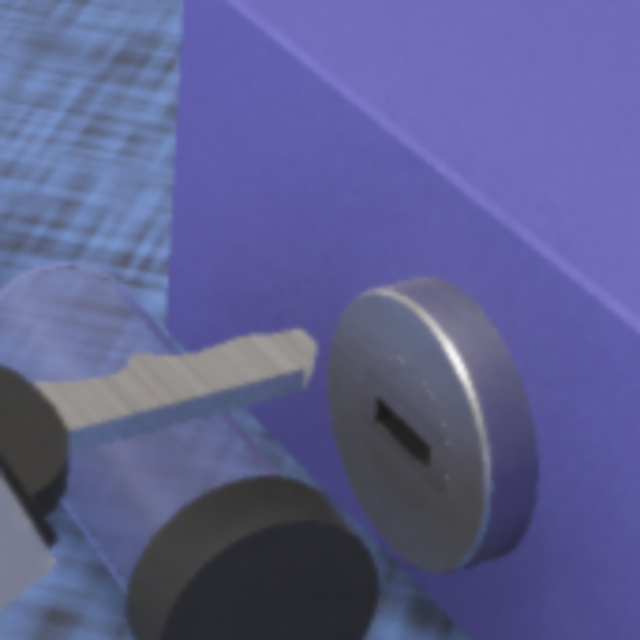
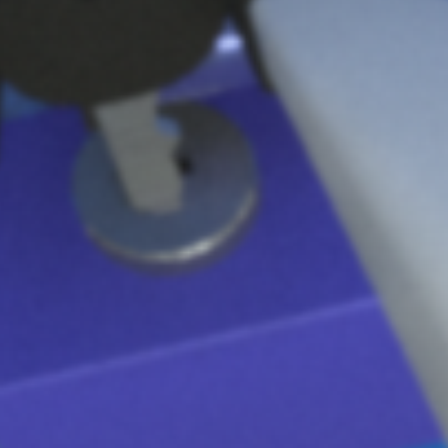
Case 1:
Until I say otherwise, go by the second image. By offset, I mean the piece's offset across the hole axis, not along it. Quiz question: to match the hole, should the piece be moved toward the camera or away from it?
Away from it

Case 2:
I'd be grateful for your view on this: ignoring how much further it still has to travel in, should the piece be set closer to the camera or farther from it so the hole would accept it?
farther
